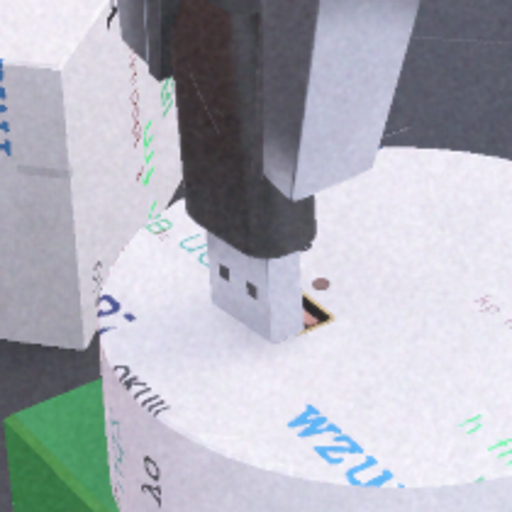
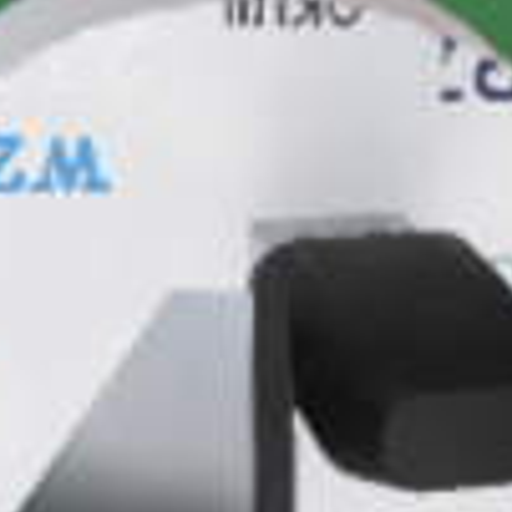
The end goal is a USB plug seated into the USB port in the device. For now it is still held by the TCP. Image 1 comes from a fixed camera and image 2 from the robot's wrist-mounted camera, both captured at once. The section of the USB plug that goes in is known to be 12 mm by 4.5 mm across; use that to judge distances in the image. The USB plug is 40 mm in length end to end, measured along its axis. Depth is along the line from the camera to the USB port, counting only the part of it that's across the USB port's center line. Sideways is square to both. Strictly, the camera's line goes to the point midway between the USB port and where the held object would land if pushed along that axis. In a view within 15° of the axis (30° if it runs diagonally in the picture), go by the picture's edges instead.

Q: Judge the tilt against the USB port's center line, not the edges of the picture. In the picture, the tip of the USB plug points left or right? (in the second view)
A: left

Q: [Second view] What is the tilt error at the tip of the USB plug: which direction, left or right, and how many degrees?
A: Left, 3.1°

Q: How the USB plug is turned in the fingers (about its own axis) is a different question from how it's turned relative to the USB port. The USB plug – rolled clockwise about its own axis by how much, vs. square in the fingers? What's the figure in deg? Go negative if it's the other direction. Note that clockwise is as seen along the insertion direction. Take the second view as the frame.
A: -2.4

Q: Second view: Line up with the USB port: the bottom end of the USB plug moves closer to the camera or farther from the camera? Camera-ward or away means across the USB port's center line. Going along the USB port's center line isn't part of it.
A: farther

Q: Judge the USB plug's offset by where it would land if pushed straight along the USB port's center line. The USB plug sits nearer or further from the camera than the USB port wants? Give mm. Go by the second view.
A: Nearer, 4.8 mm.
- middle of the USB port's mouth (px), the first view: [283, 301]
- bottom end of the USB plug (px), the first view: [257, 317]
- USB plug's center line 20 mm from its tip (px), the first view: [245, 161]
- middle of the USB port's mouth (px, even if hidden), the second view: [343, 301]
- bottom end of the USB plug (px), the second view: [325, 244]
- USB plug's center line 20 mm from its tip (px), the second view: [392, 331]
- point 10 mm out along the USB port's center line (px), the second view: [367, 345]
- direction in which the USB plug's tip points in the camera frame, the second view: [-0.20, -0.17, 0.97]
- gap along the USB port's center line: 0.5 mm
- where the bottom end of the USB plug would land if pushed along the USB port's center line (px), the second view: [324, 242]
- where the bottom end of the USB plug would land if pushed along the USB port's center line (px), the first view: [257, 321]

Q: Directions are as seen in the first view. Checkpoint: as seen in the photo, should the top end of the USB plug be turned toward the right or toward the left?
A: right

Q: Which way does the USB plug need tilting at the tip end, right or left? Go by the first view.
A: Left
